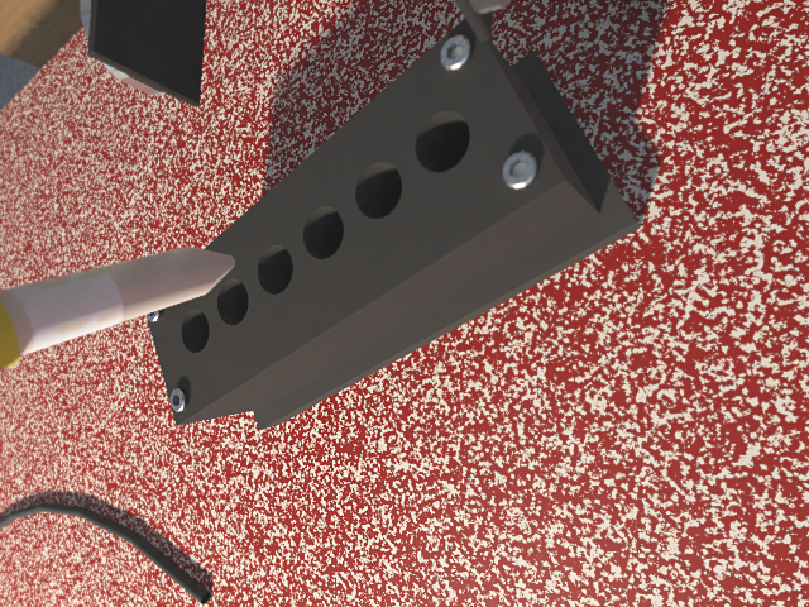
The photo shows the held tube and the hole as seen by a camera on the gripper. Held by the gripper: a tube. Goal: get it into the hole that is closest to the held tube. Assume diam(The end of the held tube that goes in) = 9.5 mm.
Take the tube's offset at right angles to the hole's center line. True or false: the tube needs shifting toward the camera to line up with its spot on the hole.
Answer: False
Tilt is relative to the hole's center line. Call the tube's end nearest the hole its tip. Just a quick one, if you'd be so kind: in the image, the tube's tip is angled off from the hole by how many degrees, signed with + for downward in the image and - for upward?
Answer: -19°
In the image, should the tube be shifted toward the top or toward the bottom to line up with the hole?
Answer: Toward the bottom
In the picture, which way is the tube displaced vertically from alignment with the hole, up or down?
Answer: Up
